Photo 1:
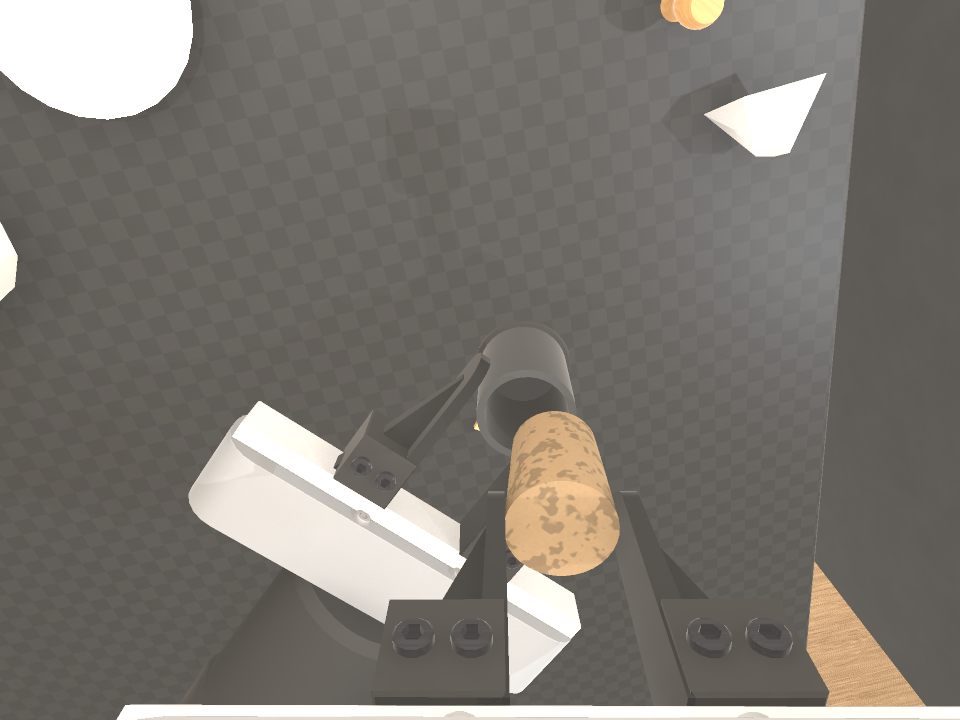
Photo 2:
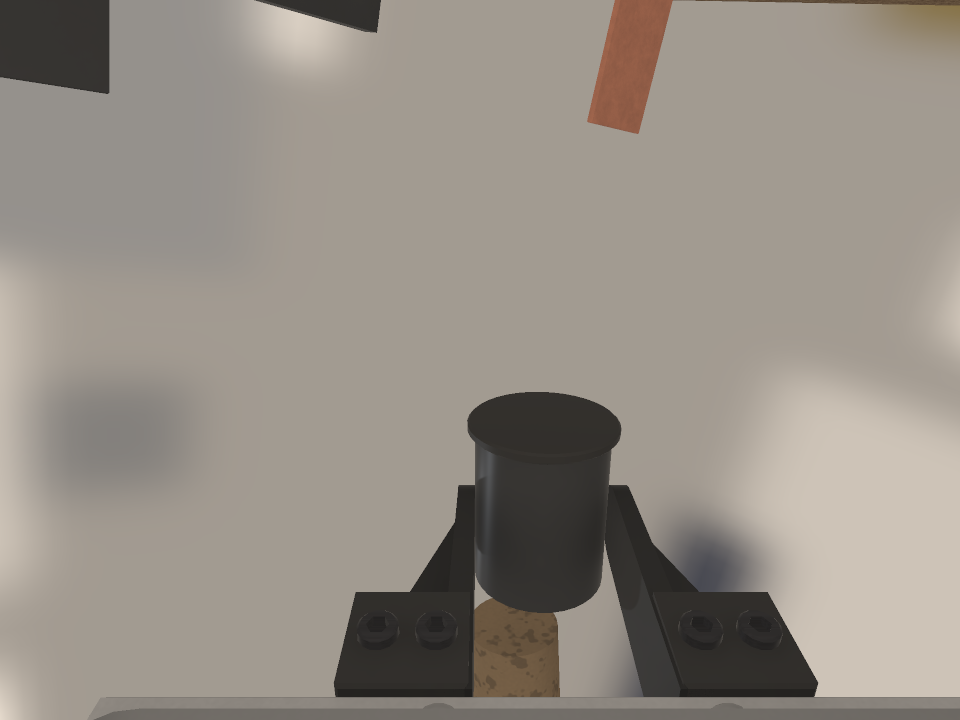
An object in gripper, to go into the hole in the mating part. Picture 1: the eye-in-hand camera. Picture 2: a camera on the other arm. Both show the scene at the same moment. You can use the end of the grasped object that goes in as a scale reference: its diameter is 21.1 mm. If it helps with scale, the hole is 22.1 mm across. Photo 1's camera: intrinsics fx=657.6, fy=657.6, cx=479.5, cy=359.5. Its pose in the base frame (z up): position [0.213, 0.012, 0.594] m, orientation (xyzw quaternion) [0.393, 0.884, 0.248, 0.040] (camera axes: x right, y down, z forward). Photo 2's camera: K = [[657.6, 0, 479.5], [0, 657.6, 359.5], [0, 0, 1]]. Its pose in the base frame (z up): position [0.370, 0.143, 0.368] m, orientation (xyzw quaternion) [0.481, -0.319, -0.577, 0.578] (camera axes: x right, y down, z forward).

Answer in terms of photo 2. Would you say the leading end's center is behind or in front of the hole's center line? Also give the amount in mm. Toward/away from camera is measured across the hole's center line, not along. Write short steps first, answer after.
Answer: Photo 2: leading end at x=513, y=623, hole at x=537, y=569
Photo 1: leading end at x=554, y=448, hole at x=526, y=415
Let g be the gap along the axis, d the offset away from photo 2's camera, and s the offset to the right in photo 2
s ≈ -4.9 mm
In photo 2 it looks 11.8 mm out along the axis: 0.8 g - 0.6 d - 0.01 s = 11.8
In photo 1 it looks 6.0 mm across the axis (right is positive): 0.59 d - 0.81 s = 6.0
Solving: g = 17.3 mm, d = 3.4 mm
Answer: 3.4 mm behind
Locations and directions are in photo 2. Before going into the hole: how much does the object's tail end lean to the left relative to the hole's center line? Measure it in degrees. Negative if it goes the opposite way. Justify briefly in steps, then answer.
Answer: Leading end at x=513, y=623
20 mm back along its center line: x=513, y=694
If it were straight, that would be at x=511, y=693
The difference has a component of 2.1 px to the right
At about 4.31 px/mm, that's 2.1 / 4.31 = 0.5 mm
Its tail end leans asin(0.5 / 20) = 1° that way, so its leading end points to the left
Answer: -1
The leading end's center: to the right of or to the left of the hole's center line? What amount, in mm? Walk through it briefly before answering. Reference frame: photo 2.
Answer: Leading end at x=513, y=623, hole at x=537, y=569
Gap along the axis ≈ 17.2 mm
Pushed straight in, it lands at x=514, y=558
Its miss has a component of 23.5 px to the left
Scale that way ≈ 4.74 px/mm
Offset = 23.5 / 4.74 = 5.0 mm
Answer: 5.0 mm left
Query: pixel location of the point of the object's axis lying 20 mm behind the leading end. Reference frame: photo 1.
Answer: x=558, y=496
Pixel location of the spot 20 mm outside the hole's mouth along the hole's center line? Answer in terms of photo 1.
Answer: x=529, y=455
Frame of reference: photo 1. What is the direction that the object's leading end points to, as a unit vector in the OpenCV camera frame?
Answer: [0.06, -0.38, 0.92]
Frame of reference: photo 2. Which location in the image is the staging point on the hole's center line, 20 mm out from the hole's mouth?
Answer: x=534, y=646
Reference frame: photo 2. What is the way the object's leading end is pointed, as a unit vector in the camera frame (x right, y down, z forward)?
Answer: [-0.02, -0.95, -0.31]
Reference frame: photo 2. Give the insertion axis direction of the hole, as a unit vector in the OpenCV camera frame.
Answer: [0.00, -0.94, -0.33]
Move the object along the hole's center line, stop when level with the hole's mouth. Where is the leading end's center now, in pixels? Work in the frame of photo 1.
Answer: x=549, y=414
